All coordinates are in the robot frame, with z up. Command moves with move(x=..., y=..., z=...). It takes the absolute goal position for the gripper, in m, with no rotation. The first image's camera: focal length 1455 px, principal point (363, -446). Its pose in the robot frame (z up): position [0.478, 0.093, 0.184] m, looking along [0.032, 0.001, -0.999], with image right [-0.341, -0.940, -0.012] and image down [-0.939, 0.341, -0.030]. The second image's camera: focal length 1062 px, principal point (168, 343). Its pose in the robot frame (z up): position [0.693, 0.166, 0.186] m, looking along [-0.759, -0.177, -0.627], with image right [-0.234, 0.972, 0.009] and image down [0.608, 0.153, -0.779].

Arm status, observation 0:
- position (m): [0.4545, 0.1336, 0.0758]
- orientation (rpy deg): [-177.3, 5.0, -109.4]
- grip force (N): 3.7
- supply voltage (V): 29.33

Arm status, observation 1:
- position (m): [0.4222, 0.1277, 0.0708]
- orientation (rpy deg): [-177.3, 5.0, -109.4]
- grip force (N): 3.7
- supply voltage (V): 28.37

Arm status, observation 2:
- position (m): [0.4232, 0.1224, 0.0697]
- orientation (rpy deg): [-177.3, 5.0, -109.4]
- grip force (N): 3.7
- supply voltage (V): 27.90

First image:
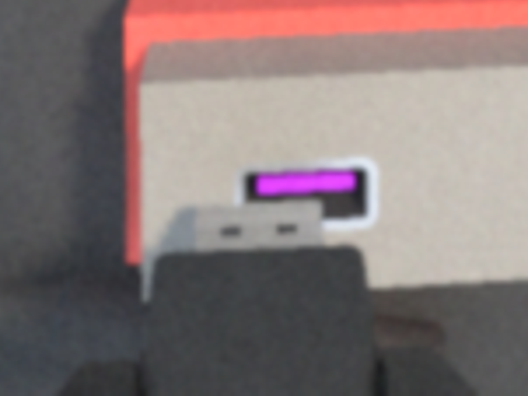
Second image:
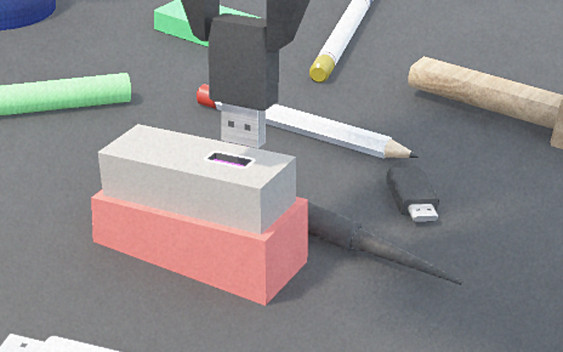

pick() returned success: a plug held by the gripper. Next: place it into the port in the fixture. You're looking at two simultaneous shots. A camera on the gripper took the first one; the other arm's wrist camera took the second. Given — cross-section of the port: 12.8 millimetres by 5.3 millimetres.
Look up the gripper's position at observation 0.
[0.4545, 0.1336, 0.0758]
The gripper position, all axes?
[0.4232, 0.1224, 0.0697]
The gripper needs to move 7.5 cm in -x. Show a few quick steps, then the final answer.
Now at [0.4232, 0.1224, 0.0697]
Move by [-0.0750, 0.0000, 0.0000]
x: 0.4232 - 0.0750 = 0.3482
y: 0.1224 + 0.0000 = 0.1224
z: 0.0697 + 0.0000 = 0.0697
Final answer: move(x=0.3482, y=0.1224, z=0.0697)
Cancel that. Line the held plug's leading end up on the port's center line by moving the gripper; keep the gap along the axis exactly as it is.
move(x=0.4216, y=0.1178, z=0.0692)
